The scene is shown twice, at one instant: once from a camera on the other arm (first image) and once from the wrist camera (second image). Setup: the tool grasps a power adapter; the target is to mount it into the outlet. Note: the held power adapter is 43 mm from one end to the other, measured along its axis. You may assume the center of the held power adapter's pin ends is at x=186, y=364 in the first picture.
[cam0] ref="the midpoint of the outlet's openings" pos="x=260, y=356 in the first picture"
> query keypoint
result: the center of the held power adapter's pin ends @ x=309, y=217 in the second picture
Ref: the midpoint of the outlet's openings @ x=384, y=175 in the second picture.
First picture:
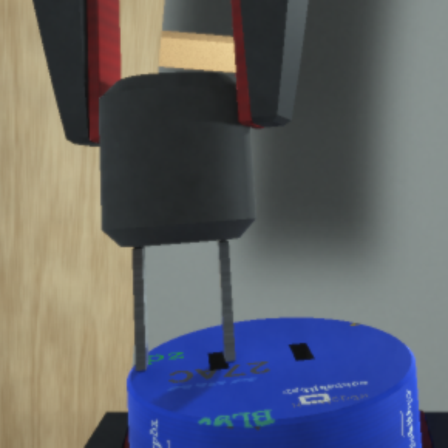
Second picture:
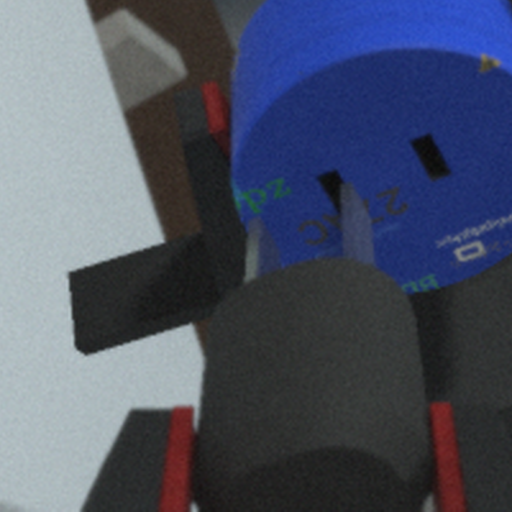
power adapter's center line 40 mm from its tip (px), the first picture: x=174, y=97
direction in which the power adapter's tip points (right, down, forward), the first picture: [0.07, 0.98, -0.20]
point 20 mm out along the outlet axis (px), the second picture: x=405, y=302
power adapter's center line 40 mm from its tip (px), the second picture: x=312, y=485
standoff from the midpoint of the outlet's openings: 1 mm
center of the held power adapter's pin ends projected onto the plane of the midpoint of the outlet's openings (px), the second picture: x=309, y=214
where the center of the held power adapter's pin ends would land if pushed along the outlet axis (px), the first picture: x=186, y=368
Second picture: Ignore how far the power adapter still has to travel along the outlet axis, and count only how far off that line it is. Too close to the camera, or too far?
Too far.
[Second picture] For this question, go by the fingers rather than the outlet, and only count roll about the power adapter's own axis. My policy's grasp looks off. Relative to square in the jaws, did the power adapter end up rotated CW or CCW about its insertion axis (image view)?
CCW
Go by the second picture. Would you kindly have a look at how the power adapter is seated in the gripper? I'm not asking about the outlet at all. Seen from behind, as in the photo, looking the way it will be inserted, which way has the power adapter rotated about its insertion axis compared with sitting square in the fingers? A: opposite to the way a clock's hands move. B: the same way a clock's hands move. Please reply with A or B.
A
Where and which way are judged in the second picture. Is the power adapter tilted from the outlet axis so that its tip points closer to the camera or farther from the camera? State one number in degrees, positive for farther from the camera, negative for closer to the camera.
8
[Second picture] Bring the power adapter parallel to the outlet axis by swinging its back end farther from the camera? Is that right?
yes
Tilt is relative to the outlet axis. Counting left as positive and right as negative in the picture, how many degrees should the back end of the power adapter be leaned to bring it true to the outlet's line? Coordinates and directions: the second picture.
-2°
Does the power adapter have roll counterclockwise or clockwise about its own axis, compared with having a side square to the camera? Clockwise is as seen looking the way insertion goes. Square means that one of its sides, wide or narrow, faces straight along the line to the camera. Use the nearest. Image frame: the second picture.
counterclockwise
